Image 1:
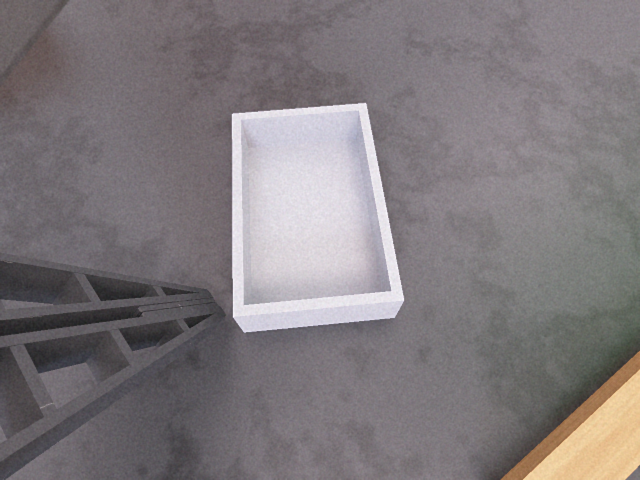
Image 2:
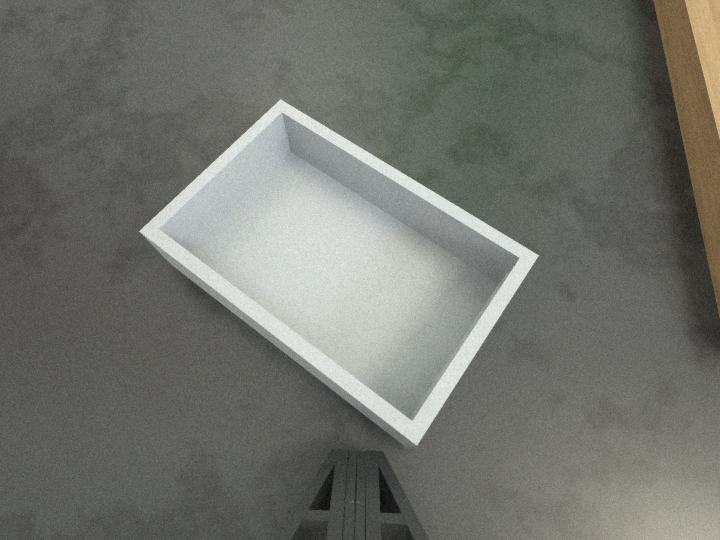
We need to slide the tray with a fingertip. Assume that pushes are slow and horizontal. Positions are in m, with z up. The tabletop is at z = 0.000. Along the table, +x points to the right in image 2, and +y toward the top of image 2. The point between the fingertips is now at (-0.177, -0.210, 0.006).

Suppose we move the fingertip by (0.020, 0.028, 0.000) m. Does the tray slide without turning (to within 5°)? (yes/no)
no

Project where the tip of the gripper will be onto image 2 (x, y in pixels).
(425, 366)

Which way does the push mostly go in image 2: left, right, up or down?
up

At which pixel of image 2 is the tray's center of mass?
(339, 264)

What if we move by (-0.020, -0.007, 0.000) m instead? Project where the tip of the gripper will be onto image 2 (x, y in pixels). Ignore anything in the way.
(282, 501)

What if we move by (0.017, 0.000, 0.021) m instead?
(431, 474)
